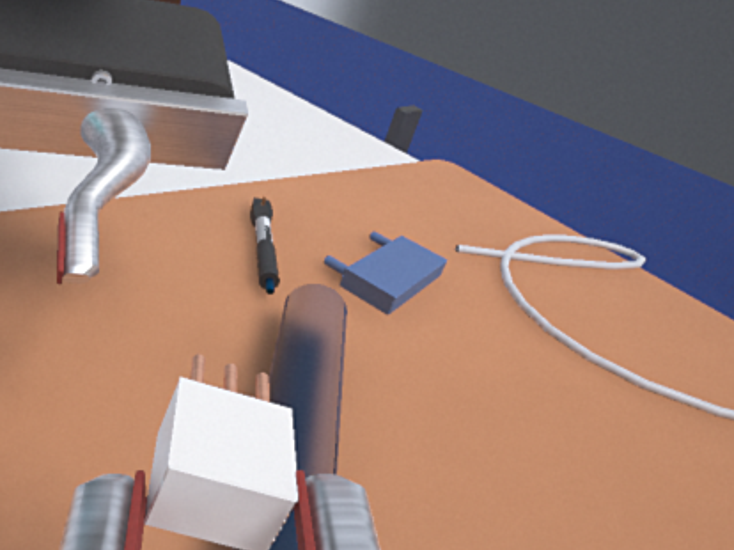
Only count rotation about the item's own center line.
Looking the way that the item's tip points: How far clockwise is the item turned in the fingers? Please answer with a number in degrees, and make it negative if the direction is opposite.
18.7
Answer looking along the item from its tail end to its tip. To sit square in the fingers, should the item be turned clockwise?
No
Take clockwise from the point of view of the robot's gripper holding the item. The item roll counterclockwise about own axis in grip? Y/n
No
